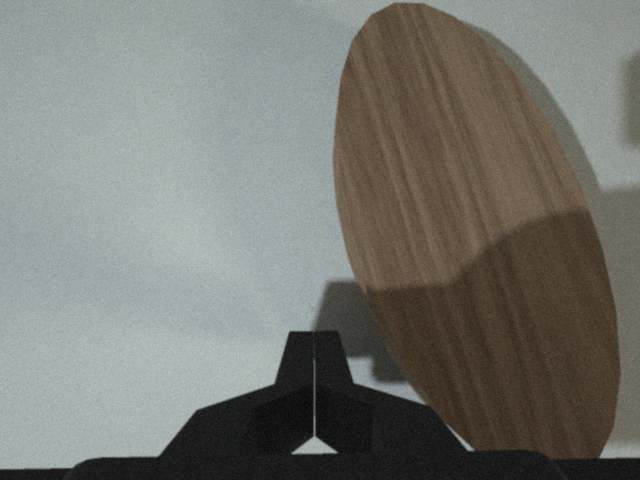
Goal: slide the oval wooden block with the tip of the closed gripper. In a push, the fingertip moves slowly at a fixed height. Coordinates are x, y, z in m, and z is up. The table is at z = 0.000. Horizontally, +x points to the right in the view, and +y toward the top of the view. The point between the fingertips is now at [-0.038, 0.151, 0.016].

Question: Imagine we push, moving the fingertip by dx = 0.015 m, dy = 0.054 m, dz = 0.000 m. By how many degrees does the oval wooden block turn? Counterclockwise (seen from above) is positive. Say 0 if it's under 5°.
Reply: -13
